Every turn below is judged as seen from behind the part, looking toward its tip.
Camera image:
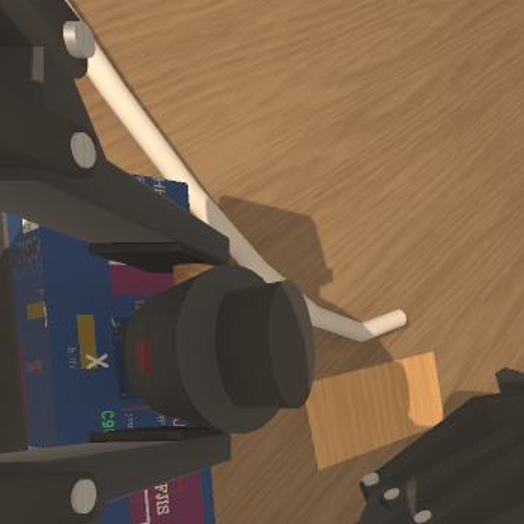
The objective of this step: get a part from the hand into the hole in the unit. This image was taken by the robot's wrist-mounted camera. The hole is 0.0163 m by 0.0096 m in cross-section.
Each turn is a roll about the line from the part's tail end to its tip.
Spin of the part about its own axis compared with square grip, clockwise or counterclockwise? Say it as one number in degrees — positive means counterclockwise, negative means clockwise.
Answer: 4
